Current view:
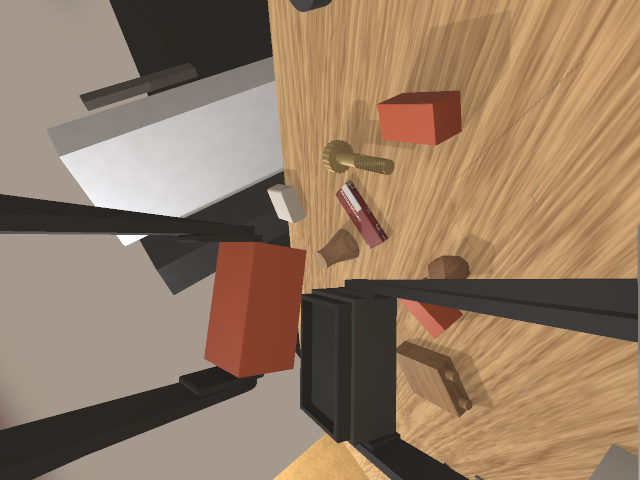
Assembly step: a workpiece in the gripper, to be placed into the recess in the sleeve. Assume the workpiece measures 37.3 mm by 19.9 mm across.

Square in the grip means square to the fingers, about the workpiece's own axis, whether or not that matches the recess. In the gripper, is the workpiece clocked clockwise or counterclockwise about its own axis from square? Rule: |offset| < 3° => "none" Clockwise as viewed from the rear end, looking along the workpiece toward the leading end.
none
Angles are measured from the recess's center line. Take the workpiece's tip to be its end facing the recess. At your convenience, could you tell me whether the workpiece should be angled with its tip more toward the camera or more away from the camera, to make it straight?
Toward
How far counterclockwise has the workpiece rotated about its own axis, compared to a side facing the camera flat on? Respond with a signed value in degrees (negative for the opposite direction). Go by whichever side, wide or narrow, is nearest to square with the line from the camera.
-8
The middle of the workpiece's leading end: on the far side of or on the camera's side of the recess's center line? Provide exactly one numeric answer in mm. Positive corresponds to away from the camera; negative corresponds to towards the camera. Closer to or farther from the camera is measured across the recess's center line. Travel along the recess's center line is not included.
-6.7
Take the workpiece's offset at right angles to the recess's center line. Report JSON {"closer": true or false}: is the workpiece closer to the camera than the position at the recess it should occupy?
{"closer": true}
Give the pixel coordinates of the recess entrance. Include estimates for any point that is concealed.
[316, 361]
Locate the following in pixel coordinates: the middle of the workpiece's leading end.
[280, 304]
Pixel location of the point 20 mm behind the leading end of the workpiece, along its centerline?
[228, 303]
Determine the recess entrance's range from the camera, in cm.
13.0 cm
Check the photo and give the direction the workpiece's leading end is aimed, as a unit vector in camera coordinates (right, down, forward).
[0.70, 0.14, 0.70]
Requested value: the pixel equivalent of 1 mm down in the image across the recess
2.9
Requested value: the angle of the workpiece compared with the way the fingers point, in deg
8°
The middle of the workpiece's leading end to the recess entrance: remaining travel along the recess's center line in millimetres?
14.7 mm
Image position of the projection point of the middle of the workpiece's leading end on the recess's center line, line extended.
[278, 367]
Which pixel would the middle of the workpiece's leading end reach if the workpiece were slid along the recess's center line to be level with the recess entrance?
[318, 301]
